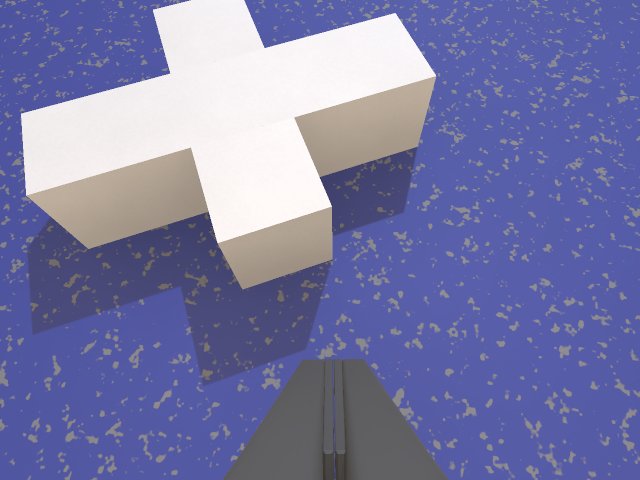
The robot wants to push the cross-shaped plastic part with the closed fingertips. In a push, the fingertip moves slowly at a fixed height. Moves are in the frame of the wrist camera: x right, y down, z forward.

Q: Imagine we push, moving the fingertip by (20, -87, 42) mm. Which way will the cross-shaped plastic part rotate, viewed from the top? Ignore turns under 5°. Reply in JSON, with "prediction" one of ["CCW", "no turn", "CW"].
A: {"prediction": "CCW"}
